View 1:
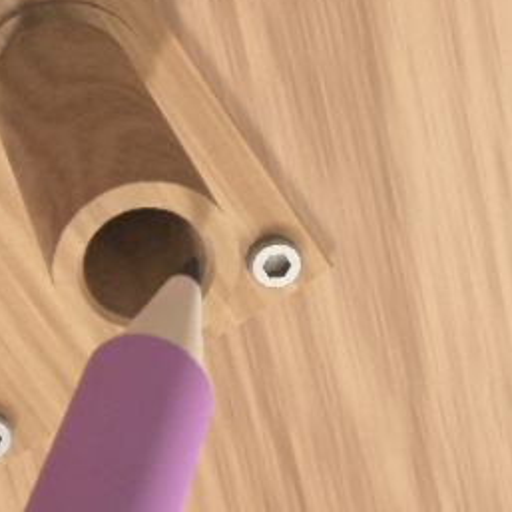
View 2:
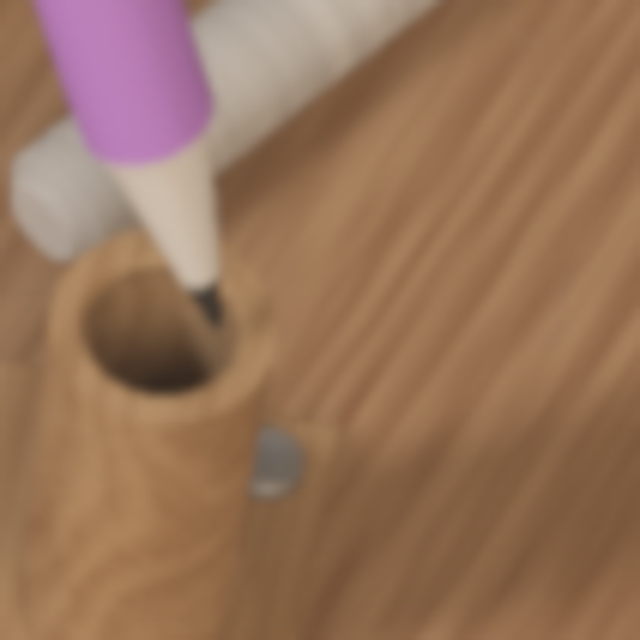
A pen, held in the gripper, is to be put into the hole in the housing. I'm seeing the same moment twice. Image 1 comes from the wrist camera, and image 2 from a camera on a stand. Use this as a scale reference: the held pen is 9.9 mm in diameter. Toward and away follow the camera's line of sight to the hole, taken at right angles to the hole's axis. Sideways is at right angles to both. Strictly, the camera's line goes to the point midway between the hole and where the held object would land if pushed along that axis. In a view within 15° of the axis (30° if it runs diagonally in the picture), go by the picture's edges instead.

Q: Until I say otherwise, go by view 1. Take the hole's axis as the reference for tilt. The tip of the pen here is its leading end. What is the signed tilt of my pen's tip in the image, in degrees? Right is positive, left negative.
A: 22°

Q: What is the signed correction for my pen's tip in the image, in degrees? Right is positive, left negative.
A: -22°

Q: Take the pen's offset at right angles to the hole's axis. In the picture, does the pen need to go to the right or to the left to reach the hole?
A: It needs to go to the left.
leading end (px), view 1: (193, 261)
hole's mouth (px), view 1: (146, 267)
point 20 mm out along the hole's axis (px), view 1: (203, 387)
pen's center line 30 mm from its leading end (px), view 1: (124, 453)
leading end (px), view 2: (216, 323)
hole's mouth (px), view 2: (163, 325)
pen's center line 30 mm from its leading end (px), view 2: (118, 29)
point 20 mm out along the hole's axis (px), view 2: (183, 184)
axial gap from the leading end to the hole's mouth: 2.5 mm
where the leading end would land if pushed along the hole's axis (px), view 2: (213, 341)
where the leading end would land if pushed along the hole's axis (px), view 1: (186, 248)
